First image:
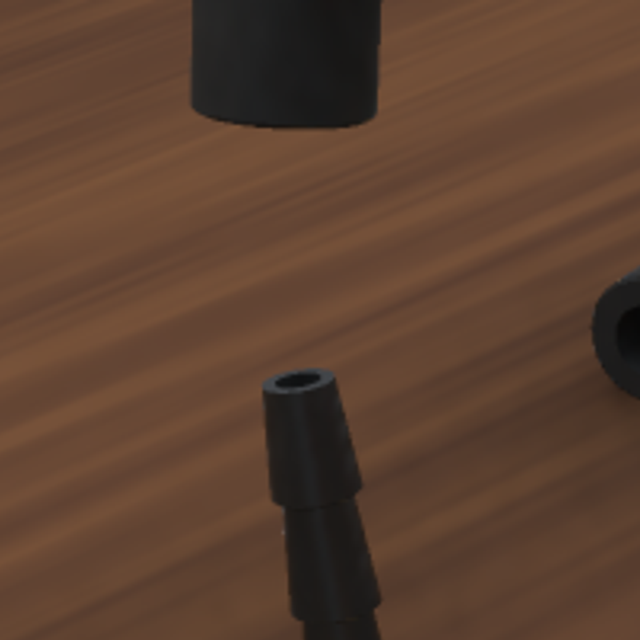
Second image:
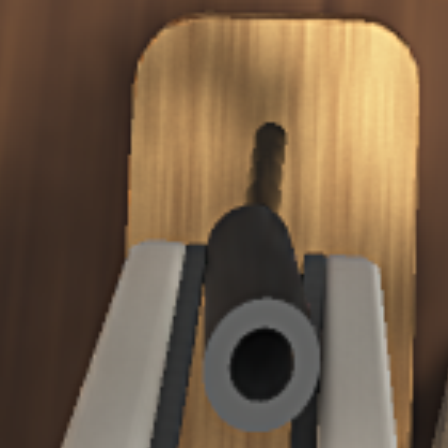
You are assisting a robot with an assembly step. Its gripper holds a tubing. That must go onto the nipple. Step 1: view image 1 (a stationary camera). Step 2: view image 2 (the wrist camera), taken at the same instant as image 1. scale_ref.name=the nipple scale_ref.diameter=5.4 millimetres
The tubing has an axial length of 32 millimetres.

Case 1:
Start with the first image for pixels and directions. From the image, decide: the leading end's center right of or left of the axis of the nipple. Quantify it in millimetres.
1.7 mm right
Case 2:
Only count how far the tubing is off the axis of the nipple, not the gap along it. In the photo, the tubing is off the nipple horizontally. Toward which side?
The right side
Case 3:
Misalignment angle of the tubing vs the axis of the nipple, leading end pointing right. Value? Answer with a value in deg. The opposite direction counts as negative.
-11.2
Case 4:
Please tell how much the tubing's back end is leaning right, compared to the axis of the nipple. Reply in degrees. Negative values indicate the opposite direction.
11.2
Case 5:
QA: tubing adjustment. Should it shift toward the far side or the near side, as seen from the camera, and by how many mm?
Near side, 2.8 mm
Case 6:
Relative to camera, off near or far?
Far
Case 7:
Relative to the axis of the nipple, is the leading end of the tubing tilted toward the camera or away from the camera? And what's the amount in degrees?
3.2° toward
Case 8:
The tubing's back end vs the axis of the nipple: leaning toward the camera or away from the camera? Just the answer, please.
away
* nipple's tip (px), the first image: [298, 380]
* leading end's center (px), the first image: [283, 113]
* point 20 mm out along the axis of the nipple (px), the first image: [239, 33]
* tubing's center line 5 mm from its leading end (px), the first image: [286, 23]
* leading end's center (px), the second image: [248, 251]
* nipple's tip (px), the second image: [260, 220]
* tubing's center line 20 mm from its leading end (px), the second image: [256, 314]
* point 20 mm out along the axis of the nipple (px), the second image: [250, 304]
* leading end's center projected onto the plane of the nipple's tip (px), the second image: [256, 196]
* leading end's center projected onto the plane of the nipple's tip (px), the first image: [325, 361]
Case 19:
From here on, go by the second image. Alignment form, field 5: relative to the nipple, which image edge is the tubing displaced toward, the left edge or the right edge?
Left edge
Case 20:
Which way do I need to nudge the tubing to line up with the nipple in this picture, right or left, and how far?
Right, 1.0 mm
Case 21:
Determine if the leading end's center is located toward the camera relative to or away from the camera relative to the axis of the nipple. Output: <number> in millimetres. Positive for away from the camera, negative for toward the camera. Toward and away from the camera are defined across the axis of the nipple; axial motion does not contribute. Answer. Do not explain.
-3.1
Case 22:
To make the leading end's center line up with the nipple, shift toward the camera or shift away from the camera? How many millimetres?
3.1 mm away
